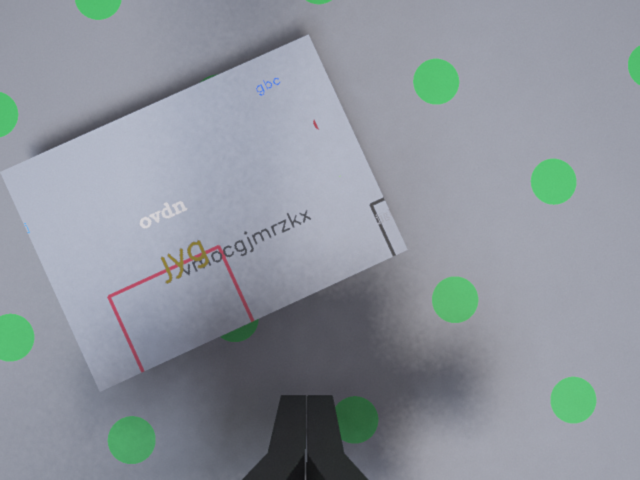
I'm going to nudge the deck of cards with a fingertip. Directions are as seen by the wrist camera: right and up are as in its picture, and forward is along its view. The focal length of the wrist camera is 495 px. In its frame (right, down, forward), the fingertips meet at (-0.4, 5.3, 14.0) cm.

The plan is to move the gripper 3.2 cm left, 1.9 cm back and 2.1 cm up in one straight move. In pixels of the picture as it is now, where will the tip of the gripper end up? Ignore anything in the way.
(173, 367)

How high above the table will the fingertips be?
2.8 cm

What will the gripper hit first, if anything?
Nothing

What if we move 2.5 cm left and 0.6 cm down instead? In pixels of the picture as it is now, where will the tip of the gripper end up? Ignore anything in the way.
(216, 445)

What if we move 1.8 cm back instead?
(305, 451)
